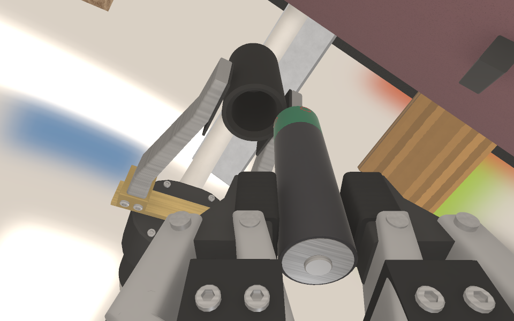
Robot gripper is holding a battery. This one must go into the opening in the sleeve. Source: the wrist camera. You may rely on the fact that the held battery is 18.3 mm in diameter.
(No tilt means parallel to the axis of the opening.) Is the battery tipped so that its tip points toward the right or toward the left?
Its tip points toward the right.

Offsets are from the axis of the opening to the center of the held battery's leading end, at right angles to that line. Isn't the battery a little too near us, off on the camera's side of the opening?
No

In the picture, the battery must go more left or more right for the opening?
More left

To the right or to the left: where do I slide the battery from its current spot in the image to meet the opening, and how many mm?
To the left, 15.9 mm

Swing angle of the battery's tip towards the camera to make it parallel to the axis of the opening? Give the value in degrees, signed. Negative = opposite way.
4

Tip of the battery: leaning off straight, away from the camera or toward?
Away
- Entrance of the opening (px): [254, 114]
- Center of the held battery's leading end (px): [296, 126]
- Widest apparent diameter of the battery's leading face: 46 px
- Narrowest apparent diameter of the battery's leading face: 40 px
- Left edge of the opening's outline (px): [231, 117]
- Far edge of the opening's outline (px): [258, 133]
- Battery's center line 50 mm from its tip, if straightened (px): [318, 223]
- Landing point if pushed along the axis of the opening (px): [295, 122]
